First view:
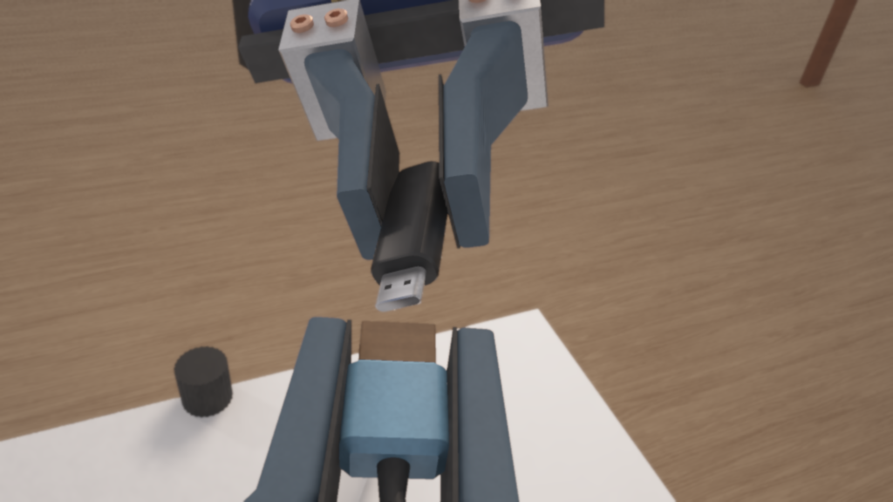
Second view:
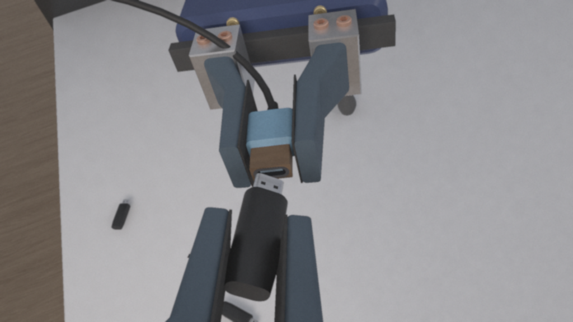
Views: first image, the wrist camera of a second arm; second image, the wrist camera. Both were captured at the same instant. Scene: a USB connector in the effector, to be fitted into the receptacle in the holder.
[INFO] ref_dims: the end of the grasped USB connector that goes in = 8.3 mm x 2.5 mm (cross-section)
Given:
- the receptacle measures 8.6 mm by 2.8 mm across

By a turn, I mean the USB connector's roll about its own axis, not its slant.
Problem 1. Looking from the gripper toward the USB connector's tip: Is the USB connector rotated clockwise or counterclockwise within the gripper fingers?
clockwise
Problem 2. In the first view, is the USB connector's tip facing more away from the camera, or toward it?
toward
